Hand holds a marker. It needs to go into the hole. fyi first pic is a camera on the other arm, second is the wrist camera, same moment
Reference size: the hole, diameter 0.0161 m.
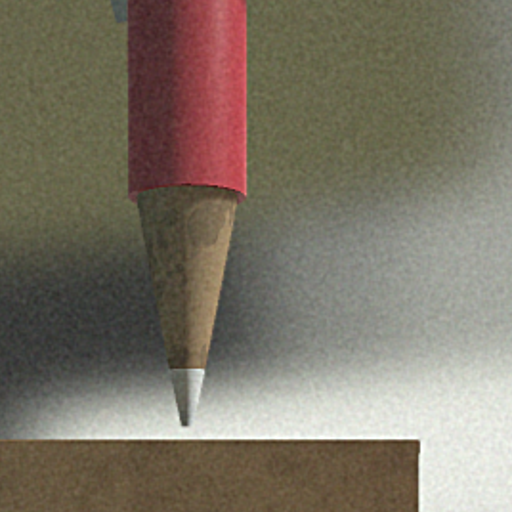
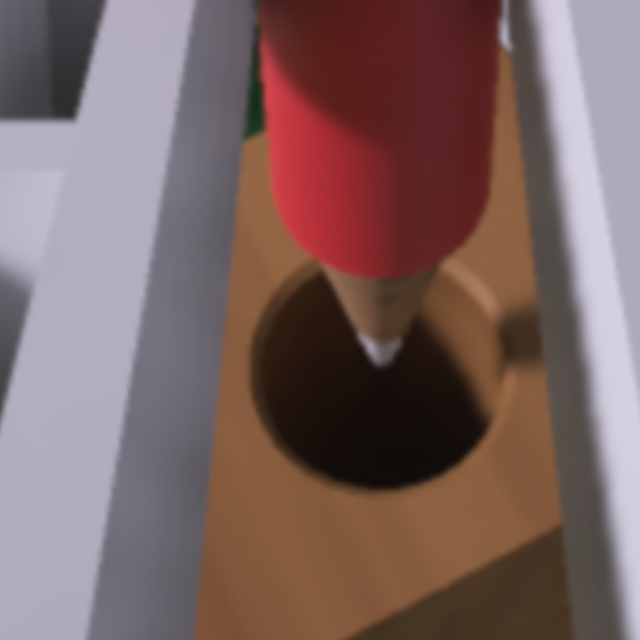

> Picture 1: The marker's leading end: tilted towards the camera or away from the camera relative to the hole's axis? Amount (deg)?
0 deg
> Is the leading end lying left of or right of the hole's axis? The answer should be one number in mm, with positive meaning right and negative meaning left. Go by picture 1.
0.0
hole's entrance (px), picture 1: (187, 439)
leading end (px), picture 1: (187, 426)
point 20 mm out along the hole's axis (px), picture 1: (187, 252)
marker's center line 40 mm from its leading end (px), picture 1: (187, 50)
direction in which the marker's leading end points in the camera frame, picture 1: [0.00, 1.00, 0.03]
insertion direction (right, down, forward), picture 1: [0.00, 1.00, 0.03]
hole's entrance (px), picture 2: (382, 364)
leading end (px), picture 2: (382, 355)
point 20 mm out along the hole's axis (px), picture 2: (381, 221)
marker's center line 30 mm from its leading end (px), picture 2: (381, 126)
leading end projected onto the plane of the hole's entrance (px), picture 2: (382, 364)
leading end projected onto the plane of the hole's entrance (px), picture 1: (187, 439)
